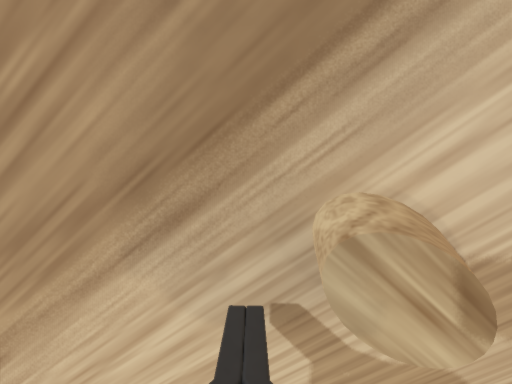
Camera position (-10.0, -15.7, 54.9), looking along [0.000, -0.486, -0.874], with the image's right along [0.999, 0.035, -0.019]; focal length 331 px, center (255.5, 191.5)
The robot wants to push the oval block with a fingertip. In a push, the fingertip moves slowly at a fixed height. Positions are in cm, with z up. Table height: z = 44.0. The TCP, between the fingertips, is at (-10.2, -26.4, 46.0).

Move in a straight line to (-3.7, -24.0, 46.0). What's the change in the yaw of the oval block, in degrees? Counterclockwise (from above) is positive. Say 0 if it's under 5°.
-35

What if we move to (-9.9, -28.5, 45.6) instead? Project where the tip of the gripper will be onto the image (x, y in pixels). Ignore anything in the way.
(251, 345)

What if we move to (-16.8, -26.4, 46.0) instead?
(76, 311)
